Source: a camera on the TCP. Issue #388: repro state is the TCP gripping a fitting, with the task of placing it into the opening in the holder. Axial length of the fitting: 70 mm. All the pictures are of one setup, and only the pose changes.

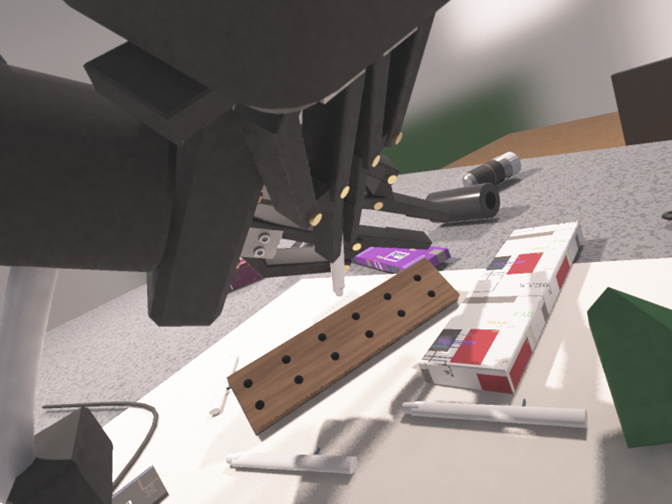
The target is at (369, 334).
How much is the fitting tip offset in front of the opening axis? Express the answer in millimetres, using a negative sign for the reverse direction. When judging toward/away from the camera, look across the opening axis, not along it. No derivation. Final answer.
-12

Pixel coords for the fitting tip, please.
(339, 293)

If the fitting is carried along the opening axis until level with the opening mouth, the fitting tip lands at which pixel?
(338, 311)

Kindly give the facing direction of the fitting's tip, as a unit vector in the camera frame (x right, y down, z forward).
[0.04, 0.60, 0.80]

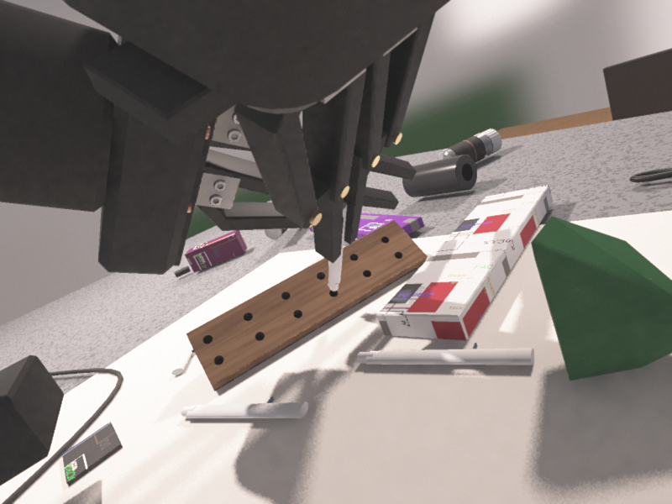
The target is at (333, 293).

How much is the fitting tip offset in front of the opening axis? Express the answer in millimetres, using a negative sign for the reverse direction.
0

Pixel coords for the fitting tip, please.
(334, 287)

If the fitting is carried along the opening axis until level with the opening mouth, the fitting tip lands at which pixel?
(333, 293)

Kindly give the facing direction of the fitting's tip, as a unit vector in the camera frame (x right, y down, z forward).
[-0.03, 0.54, 0.84]

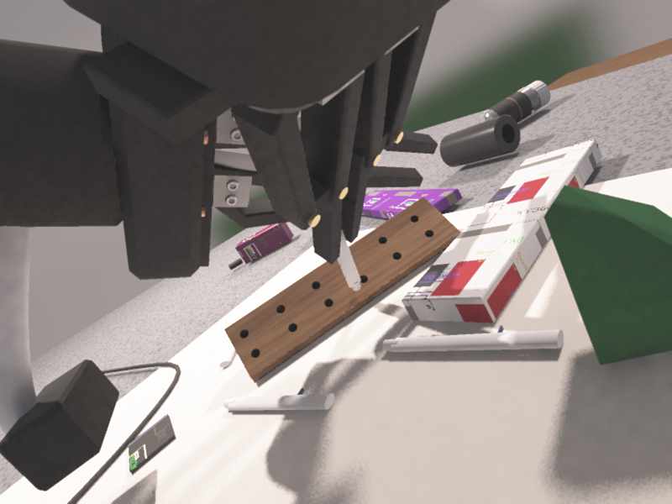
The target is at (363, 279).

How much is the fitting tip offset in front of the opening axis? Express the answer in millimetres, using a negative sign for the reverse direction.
5

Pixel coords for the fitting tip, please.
(356, 287)

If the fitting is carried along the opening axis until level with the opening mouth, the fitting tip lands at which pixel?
(356, 288)

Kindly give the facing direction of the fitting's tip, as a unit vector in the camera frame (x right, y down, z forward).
[0.23, 0.56, 0.80]

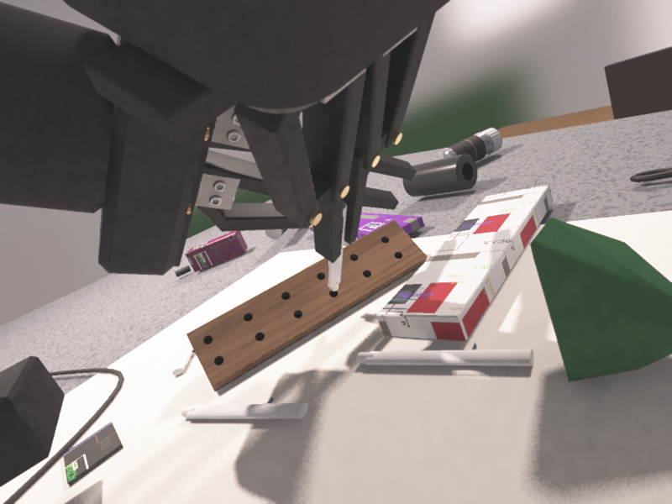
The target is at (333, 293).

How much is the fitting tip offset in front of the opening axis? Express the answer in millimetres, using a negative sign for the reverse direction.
0

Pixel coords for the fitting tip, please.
(334, 287)

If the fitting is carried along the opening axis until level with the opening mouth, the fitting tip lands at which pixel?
(333, 293)

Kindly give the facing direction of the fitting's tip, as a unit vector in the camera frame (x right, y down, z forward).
[-0.03, 0.54, 0.84]

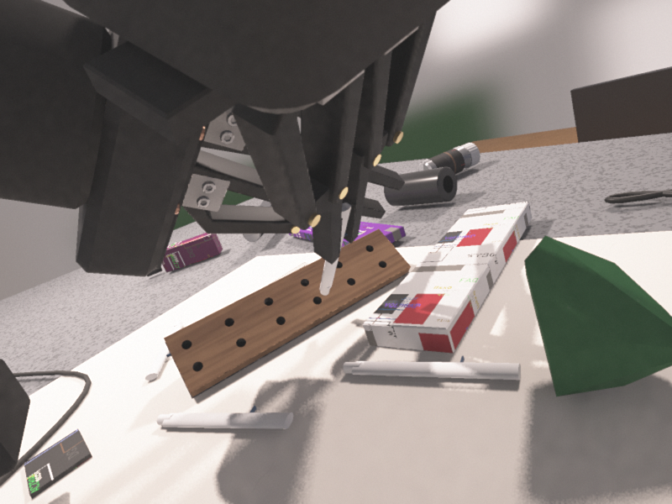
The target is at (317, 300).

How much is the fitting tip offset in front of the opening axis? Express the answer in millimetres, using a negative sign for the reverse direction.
-2

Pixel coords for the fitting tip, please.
(324, 291)

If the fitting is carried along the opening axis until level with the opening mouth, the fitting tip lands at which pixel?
(323, 298)

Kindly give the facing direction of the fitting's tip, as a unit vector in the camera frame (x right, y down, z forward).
[-0.13, 0.57, 0.81]

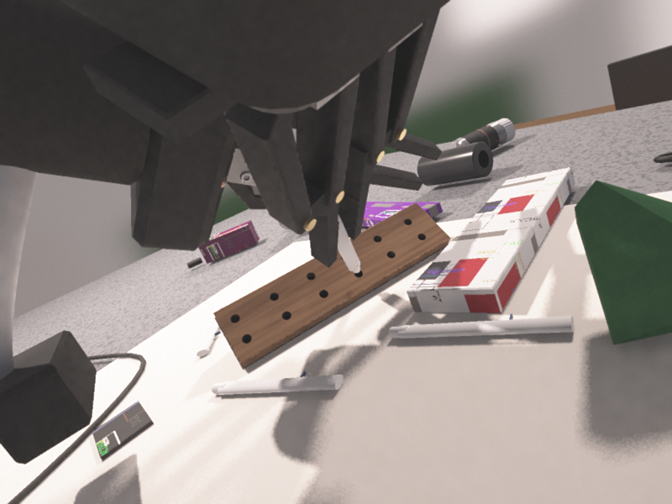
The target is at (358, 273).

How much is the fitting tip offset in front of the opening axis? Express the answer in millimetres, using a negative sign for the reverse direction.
-1

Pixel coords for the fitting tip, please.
(356, 269)

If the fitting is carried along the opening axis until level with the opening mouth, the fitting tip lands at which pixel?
(355, 272)

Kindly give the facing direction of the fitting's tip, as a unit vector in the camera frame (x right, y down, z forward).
[0.21, 0.36, 0.91]
